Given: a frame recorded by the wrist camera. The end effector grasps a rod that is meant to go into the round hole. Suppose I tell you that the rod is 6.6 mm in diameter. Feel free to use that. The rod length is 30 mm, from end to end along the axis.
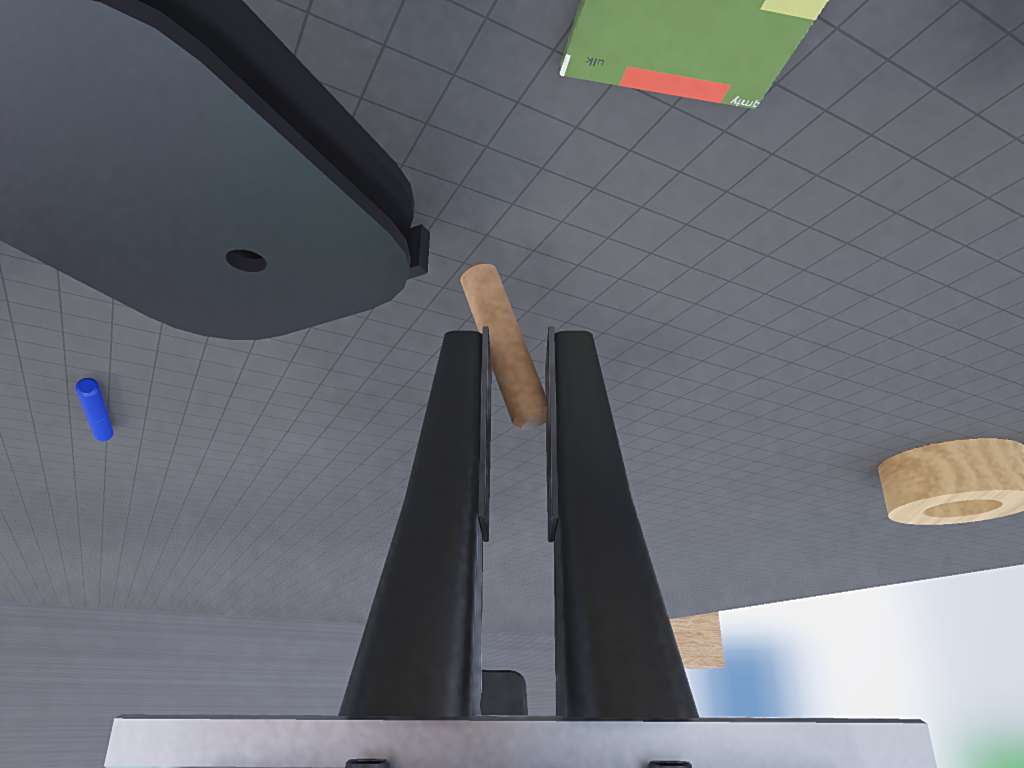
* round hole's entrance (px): (246, 261)
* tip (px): (476, 270)
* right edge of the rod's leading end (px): (488, 269)
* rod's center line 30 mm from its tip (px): (534, 422)
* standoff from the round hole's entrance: 3.5 mm
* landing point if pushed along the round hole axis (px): (477, 253)
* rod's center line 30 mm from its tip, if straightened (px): (472, 431)
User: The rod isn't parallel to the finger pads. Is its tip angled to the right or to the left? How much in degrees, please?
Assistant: left, 19°
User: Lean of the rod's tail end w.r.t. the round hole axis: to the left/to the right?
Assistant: right
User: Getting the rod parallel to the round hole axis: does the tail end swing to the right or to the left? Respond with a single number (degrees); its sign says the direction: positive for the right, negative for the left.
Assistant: -18
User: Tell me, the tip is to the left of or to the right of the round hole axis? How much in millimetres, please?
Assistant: right, 39.6 mm
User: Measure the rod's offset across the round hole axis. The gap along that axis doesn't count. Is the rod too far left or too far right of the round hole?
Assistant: right
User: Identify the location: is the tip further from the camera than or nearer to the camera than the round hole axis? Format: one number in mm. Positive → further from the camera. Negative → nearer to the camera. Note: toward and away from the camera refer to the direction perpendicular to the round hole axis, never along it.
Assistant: -12.8
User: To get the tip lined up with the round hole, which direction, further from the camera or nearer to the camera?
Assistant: further
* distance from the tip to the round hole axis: 41.6 mm
